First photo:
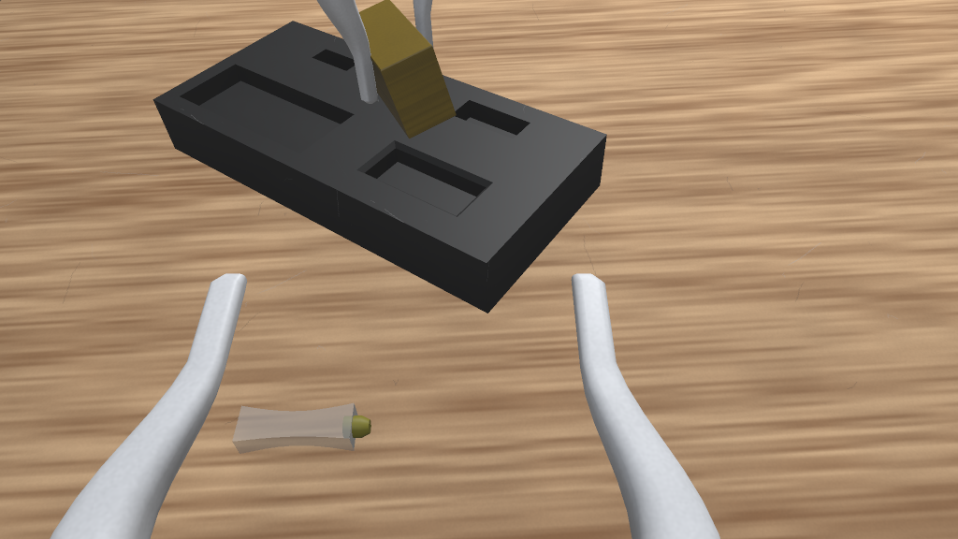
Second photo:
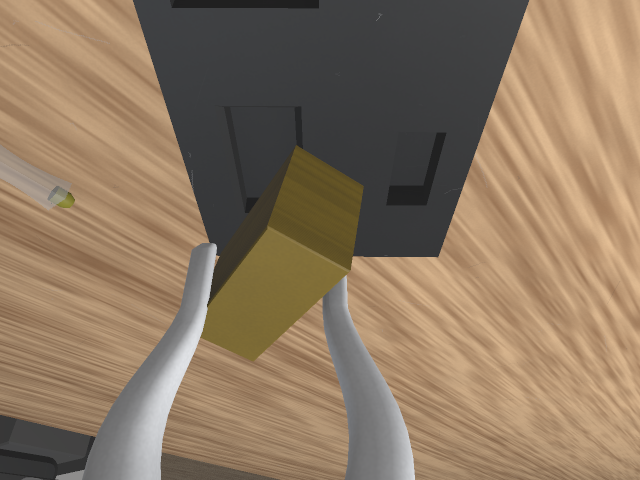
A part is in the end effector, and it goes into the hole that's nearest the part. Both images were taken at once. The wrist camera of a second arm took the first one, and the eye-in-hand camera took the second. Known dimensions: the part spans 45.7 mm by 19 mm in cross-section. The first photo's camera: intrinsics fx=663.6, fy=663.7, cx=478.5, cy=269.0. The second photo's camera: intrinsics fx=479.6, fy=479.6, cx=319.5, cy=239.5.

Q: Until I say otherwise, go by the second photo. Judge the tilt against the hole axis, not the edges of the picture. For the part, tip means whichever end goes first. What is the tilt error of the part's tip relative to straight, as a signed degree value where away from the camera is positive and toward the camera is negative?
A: +9°
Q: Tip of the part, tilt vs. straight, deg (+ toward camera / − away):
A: -9°
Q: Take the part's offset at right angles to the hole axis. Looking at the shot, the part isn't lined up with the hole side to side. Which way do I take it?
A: Left
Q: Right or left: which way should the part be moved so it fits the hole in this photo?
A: left
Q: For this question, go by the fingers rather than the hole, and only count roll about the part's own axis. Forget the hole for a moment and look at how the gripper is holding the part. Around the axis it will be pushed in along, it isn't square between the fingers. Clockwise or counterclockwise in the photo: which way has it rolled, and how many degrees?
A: clockwise, 31 degrees
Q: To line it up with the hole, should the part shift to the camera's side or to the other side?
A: the other side
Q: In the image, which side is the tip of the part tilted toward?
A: Right
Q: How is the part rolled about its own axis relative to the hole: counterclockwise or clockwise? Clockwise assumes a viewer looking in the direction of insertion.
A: Clockwise
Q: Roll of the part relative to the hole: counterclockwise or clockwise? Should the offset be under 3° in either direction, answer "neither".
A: Clockwise
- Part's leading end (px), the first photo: (411, 99)
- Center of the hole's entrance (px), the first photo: (423, 176)
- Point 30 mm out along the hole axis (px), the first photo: (416, 111)
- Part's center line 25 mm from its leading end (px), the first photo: (388, 40)
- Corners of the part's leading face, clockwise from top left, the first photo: (371, 84), (413, 63), (456, 115), (409, 139)
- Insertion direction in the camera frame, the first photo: [0.03, 0.68, 0.74]
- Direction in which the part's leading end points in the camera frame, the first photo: [0.25, 0.64, 0.73]
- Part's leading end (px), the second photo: (285, 221)
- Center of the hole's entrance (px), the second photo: (266, 171)
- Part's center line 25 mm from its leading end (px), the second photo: (262, 293)
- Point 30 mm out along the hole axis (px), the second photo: (258, 248)
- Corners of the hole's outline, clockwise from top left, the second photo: (223, 111), (294, 112), (299, 217), (244, 217)
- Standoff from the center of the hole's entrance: 27.7 mm
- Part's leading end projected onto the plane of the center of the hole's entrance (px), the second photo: (290, 149)
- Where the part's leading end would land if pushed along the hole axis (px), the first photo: (418, 157)
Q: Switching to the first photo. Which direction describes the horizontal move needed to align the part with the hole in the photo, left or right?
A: Right
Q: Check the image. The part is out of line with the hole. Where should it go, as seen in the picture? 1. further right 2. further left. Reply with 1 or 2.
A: 1
